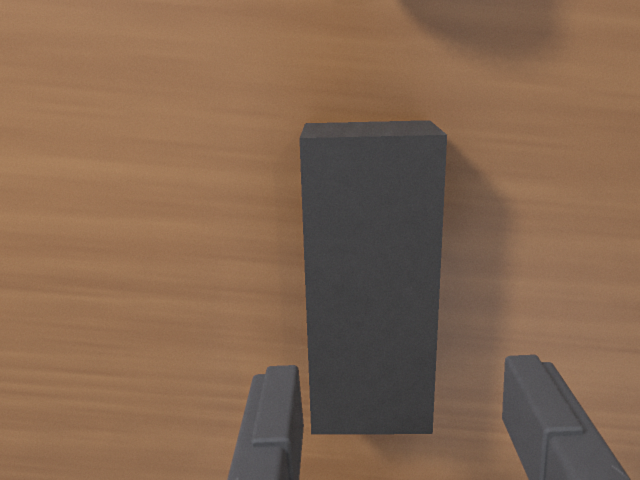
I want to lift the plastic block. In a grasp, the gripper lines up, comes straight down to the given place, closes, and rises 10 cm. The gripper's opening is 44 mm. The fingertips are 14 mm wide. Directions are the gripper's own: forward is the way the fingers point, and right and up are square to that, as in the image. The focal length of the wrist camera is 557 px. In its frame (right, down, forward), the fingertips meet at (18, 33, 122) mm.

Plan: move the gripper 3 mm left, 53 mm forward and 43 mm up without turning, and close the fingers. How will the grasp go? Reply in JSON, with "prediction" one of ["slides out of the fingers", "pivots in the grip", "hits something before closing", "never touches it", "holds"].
{"prediction": "holds"}
